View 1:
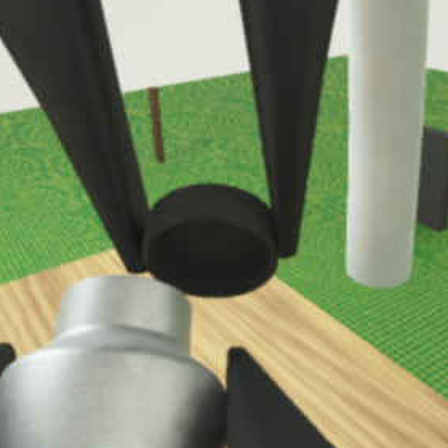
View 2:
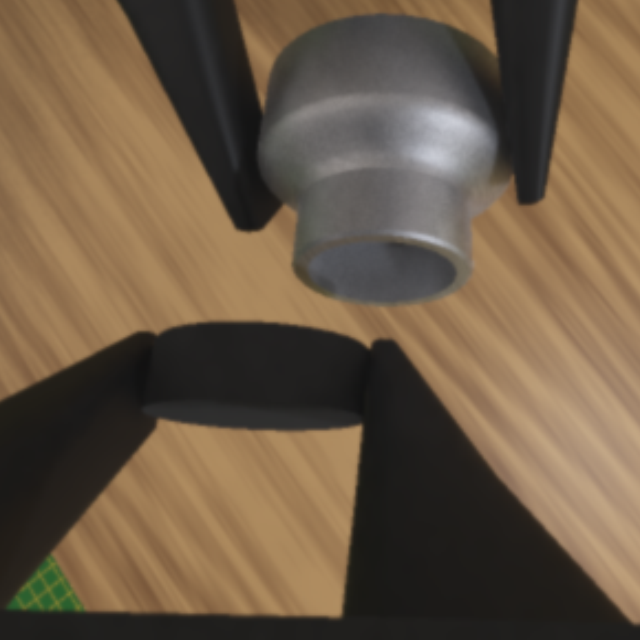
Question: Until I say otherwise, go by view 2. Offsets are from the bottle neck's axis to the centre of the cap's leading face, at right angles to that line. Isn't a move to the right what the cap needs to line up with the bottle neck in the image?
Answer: Yes
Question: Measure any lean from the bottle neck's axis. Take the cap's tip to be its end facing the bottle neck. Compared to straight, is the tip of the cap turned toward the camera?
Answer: Yes
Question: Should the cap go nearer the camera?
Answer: Yes
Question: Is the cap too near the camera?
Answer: No
